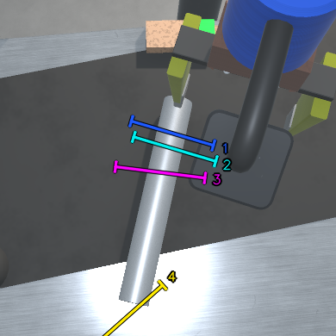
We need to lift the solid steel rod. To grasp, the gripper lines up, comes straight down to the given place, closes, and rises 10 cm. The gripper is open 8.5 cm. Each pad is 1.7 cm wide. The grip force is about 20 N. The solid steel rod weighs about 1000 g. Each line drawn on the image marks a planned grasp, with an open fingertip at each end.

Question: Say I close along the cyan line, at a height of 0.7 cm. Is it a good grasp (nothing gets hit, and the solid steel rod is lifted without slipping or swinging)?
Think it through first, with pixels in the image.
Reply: Open fingertips: [133, 136] and [215, 161]
Way in: clear.
The fingers overlap it by 2.2 cm from their tips.
Width at the pads: 2.9 cm
Once gripped, the pads press on it head-on.
Weight: about 1000 g
Center of mass: [156, 198], 5.5 cm horizontally from the middle of where it's gripped
That's more twist than the pads can resist.
Answer: No.
